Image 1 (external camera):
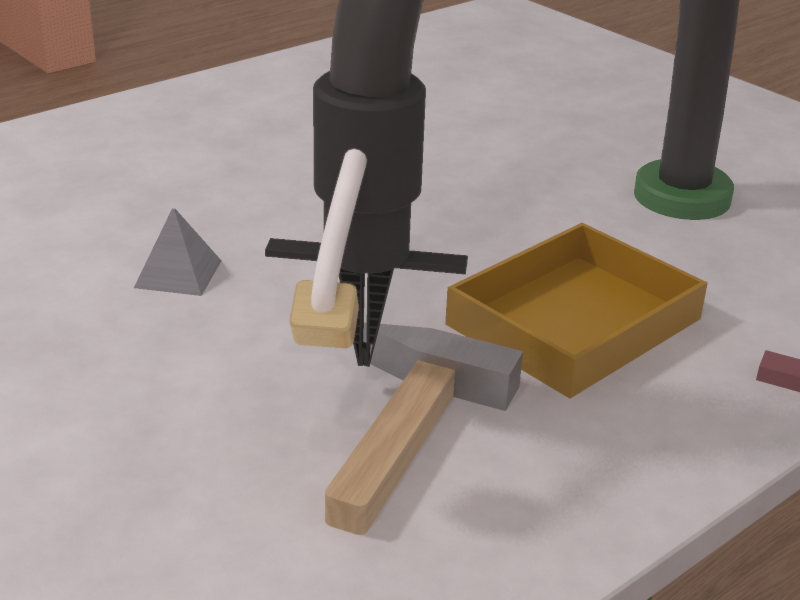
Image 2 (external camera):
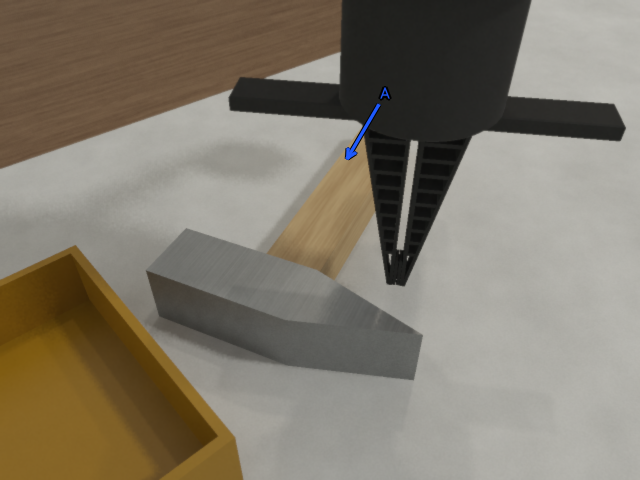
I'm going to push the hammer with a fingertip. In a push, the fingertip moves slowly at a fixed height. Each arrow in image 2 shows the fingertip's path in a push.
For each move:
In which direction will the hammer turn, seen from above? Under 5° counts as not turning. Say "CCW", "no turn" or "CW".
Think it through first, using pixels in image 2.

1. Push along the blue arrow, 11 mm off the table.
Center of mass: (270, 293)
Path: (378, 105) to (347, 157)
Looking along the push, its line passes 3 mm right of the center of mass.
That leaves almost no lever to turn it.
Answer: no turn
